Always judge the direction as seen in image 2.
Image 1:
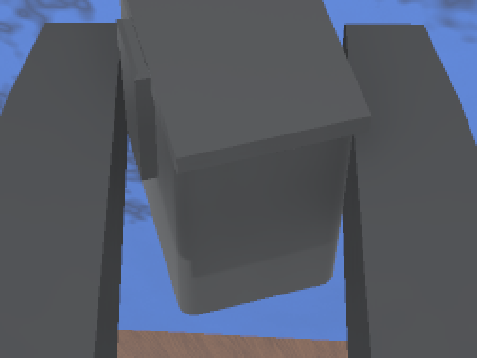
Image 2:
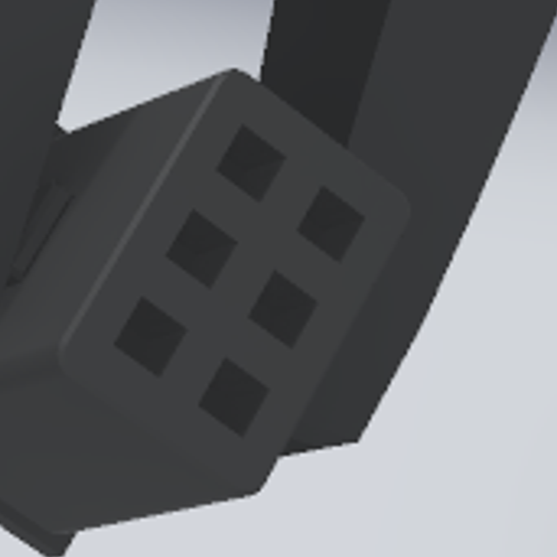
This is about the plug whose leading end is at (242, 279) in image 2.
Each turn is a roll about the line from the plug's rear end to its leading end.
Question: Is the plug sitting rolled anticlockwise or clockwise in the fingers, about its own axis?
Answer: Clockwise
